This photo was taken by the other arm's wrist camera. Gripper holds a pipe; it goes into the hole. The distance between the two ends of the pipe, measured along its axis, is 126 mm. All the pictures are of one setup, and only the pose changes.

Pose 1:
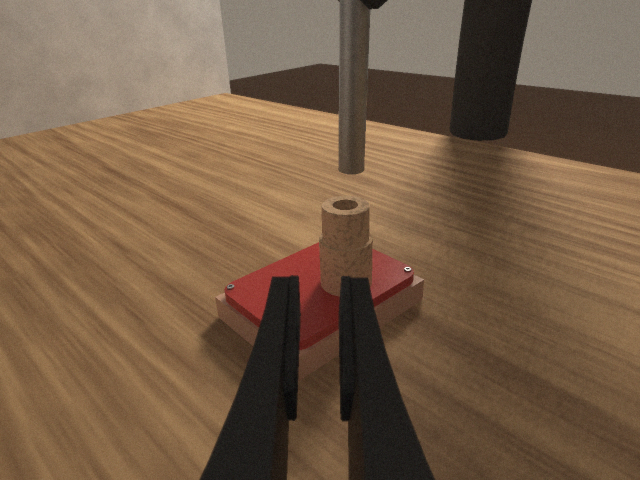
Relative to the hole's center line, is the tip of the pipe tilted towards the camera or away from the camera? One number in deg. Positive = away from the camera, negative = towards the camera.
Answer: +3
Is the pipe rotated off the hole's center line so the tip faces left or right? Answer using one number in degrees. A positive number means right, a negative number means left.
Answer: -2
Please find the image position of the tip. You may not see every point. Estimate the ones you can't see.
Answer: (351, 169)
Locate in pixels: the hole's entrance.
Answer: (345, 204)

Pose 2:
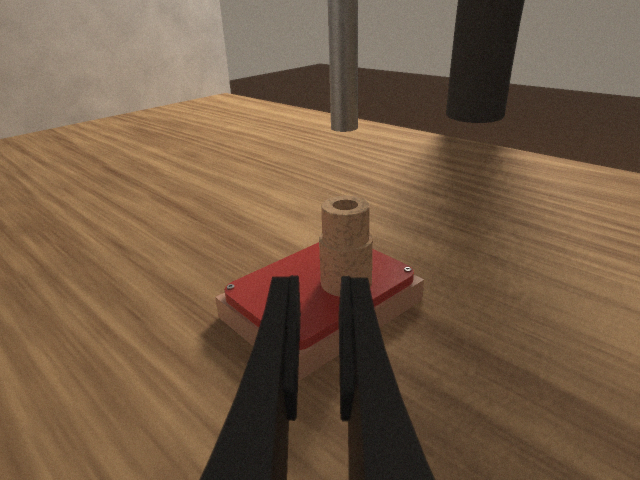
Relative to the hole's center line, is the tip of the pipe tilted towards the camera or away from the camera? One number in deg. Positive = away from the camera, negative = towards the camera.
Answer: 0
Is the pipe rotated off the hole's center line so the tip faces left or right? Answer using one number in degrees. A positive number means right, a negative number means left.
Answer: 0
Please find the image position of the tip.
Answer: (344, 128)
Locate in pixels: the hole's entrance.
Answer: (345, 204)

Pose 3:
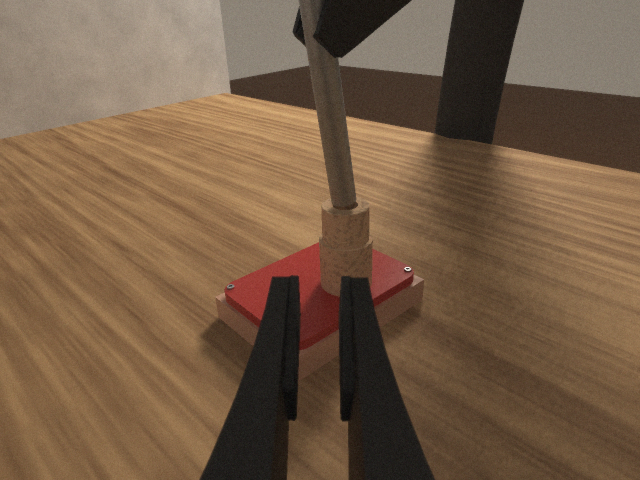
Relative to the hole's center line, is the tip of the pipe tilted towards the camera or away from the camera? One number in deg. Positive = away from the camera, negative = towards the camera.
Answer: +6
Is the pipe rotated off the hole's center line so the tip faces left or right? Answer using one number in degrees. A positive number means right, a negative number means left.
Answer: +7
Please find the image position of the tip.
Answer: (343, 200)
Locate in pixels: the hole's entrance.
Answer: (345, 204)

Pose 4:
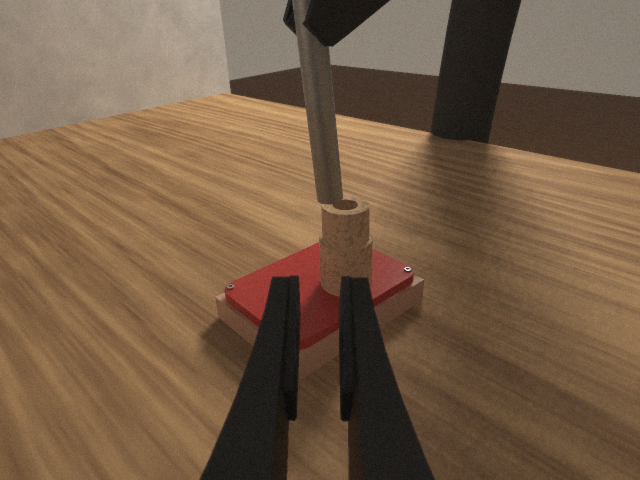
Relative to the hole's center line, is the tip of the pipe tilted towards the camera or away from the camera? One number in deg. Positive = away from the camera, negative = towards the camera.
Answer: +3
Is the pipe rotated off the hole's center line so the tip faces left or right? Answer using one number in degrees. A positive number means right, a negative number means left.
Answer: +4
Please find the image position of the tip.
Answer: (330, 198)
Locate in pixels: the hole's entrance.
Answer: (345, 204)

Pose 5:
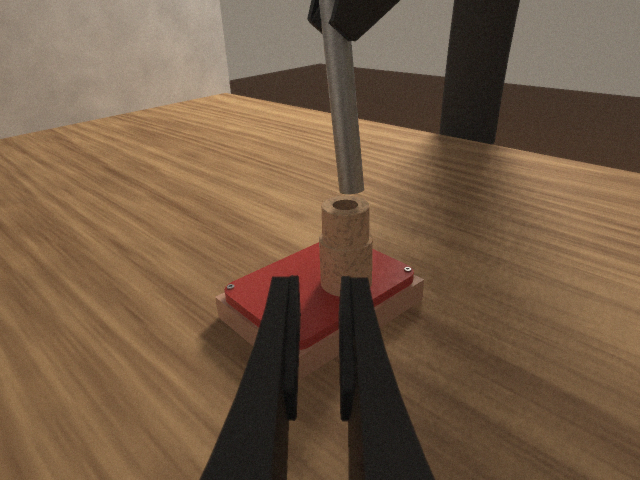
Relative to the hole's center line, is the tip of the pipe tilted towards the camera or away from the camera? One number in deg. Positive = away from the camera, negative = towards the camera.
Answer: -6
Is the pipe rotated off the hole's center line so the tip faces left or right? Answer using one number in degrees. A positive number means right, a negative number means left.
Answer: +5
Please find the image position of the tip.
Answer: (351, 190)
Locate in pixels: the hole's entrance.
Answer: (345, 204)

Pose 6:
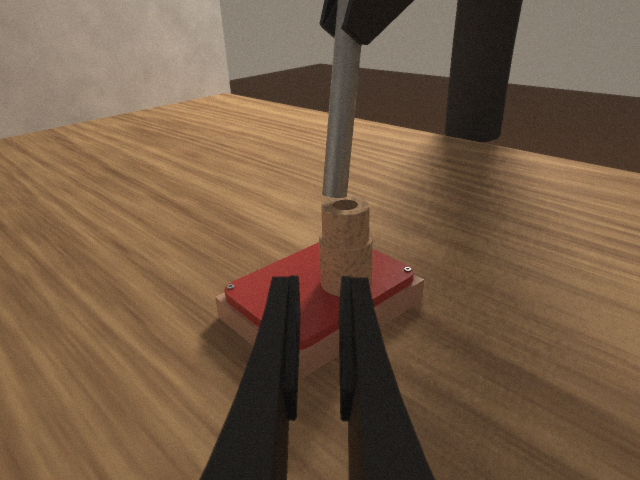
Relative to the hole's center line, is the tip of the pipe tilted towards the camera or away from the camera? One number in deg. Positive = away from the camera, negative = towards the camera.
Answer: -11
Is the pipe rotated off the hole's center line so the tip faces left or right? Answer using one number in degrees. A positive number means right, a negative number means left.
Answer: -6
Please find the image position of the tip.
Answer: (334, 195)
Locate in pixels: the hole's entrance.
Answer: (345, 204)

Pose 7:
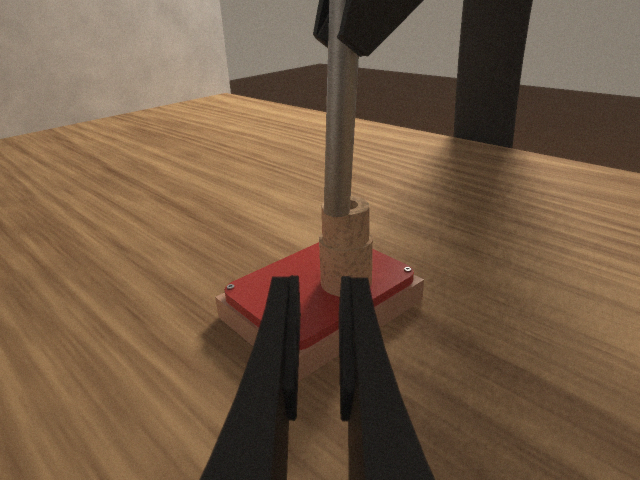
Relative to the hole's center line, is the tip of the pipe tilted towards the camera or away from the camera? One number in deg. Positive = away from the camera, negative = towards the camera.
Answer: +2
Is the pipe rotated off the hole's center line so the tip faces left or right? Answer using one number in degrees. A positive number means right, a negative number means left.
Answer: -3
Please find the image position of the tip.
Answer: (336, 211)
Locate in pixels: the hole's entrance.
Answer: (345, 204)

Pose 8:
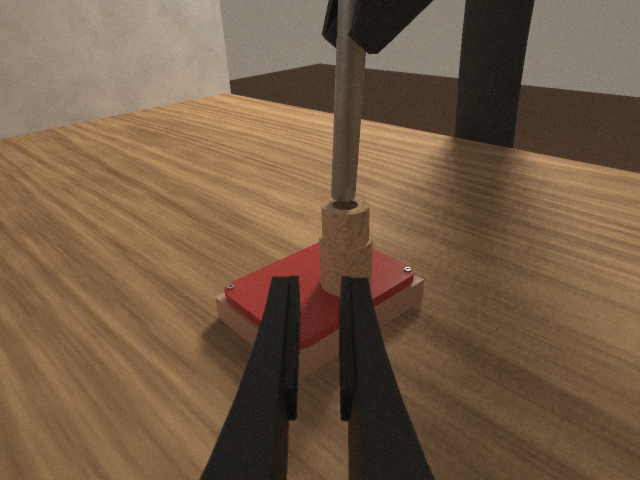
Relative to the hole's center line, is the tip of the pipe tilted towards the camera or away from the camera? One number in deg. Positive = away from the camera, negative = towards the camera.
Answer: +9
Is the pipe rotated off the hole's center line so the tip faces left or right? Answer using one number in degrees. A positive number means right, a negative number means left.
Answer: -3
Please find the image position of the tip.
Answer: (343, 195)
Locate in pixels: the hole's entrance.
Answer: (345, 204)
